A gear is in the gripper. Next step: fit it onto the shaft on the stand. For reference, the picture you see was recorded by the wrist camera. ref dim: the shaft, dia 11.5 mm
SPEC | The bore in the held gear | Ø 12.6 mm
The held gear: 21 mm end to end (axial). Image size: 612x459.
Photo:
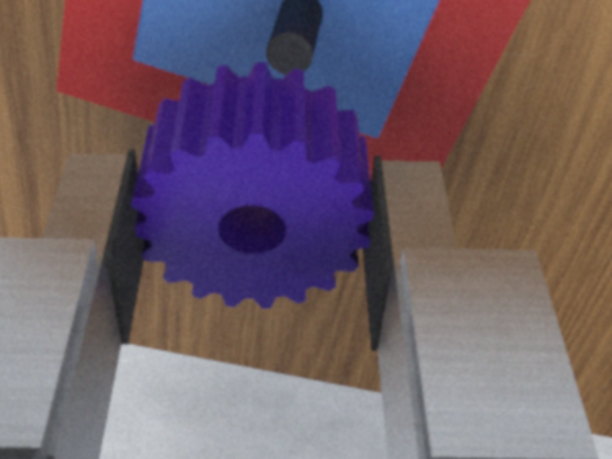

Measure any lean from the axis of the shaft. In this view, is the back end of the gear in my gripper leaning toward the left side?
No

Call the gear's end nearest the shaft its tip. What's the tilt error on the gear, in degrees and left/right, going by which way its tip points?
8° left

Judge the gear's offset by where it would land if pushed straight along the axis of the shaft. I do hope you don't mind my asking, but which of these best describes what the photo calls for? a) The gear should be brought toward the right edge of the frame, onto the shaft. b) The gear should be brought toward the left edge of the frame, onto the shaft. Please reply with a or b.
a

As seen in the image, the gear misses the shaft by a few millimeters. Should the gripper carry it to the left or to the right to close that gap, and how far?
To the right, 0.7 mm

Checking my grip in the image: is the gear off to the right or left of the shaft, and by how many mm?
Left, 0.7 mm
